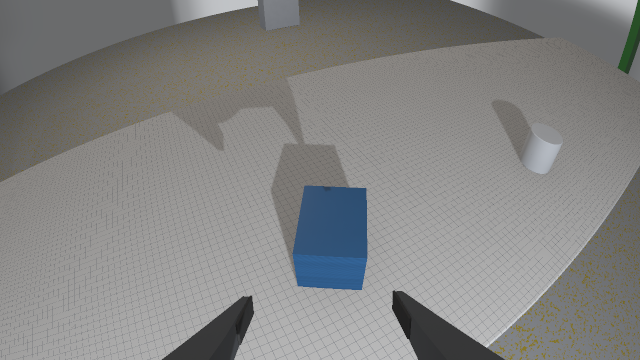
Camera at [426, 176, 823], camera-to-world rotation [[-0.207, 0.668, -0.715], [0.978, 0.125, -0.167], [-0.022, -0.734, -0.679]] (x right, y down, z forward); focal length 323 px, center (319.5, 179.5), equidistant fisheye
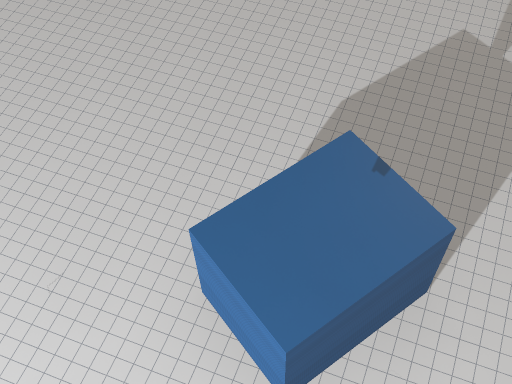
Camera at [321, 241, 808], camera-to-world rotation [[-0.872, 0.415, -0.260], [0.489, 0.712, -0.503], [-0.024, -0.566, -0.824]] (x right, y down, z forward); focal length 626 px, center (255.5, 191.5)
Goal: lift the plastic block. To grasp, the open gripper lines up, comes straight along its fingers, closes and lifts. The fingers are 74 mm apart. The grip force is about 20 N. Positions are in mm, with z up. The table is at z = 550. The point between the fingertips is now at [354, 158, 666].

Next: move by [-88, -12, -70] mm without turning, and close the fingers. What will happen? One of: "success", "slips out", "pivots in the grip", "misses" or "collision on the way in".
success

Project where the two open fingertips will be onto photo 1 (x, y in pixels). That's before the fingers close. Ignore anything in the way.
[287, 246] and [373, 243]

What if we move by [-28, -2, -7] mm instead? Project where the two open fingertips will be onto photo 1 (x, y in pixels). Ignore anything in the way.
[267, 268] and [390, 263]
